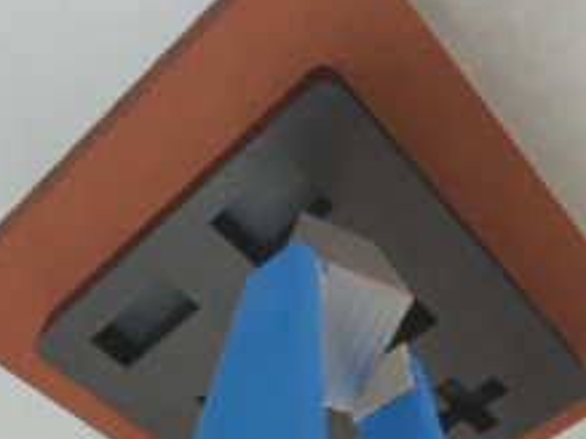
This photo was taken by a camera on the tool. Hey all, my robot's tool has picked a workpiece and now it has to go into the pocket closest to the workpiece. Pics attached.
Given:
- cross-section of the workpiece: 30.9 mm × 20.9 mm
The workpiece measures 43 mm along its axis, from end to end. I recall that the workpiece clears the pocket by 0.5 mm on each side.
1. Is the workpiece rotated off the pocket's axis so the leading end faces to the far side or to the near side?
Far side
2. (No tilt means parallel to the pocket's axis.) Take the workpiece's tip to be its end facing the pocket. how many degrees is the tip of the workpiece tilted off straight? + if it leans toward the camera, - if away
-10°
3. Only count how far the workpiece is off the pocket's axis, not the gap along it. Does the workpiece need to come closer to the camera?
Yes.
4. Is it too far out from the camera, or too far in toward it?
Too far out from the camera, 4 mm.
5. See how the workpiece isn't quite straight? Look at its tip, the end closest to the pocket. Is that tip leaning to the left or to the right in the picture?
Left
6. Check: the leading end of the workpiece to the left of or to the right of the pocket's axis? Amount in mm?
11 mm right
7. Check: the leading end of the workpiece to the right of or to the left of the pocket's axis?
Right
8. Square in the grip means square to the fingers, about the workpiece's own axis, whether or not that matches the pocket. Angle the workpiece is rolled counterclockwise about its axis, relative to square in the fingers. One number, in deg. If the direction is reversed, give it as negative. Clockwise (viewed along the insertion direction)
24
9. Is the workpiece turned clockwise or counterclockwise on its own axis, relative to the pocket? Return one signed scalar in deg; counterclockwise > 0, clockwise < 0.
23
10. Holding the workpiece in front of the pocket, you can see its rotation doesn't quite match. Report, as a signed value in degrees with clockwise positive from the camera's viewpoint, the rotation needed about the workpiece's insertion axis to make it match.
+23 degrees
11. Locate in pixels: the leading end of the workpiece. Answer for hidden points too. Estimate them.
(313, 277)
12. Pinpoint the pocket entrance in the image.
(271, 215)
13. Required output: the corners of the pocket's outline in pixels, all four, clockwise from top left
(208, 223), (285, 154), (335, 206), (259, 270)
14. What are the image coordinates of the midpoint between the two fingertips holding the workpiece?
(337, 322)
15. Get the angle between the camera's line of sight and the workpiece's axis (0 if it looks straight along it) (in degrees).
21
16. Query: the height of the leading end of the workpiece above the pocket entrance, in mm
31
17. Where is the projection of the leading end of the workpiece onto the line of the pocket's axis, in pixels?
(270, 264)
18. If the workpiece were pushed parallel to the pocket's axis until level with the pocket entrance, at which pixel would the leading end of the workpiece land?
(309, 226)
